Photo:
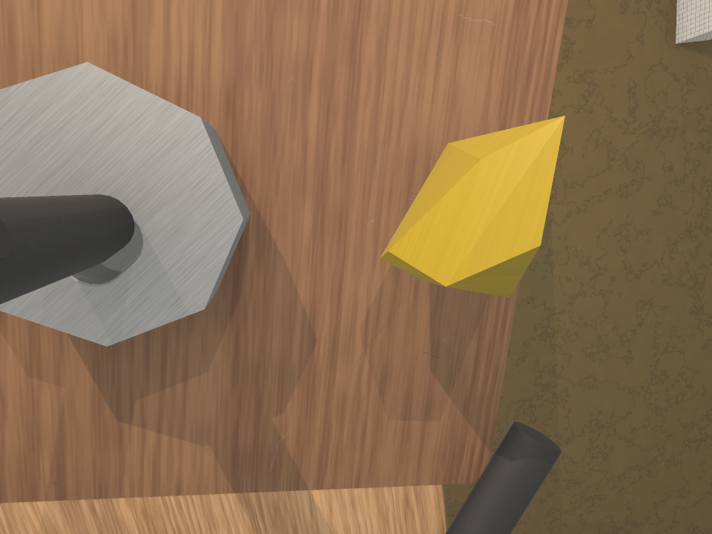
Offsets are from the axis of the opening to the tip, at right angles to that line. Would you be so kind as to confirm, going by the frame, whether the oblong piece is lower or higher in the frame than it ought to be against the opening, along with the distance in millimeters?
Higher, 7.5 mm

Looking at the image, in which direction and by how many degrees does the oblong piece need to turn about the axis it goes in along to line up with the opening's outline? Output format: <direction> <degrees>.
counterclockwise 7
